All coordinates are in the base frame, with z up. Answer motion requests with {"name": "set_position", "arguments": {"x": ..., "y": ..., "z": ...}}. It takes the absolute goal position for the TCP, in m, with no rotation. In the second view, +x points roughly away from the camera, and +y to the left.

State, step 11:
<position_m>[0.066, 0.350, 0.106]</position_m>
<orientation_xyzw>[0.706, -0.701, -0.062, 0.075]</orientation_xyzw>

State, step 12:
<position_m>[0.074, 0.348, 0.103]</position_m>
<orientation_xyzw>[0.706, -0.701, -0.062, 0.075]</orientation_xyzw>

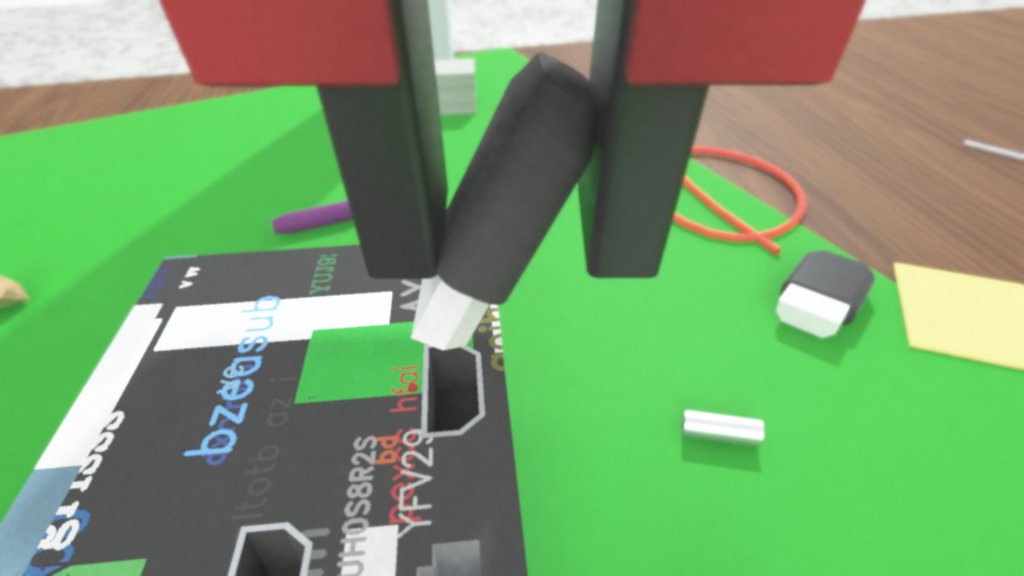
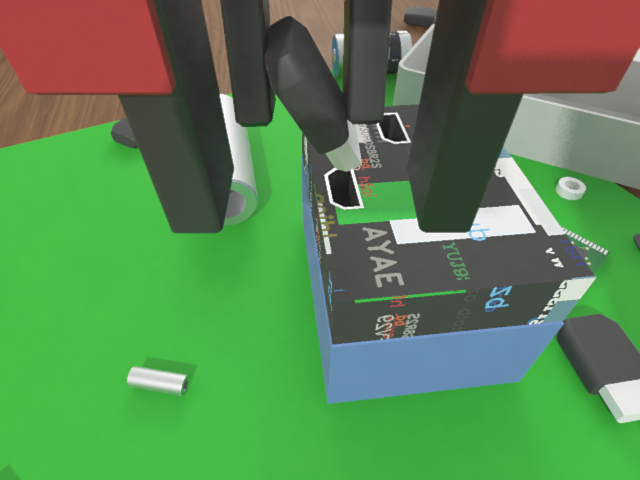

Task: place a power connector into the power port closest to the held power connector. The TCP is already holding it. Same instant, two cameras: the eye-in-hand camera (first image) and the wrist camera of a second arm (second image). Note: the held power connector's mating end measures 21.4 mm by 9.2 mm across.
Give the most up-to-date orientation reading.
[0.706, -0.701, -0.062, 0.075]

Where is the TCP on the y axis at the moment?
0.348 m

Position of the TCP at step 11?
[0.066, 0.350, 0.106]

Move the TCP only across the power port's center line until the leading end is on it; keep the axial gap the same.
{"name": "set_position", "arguments": {"x": 0.075, "y": 0.348, "z": 0.103}}
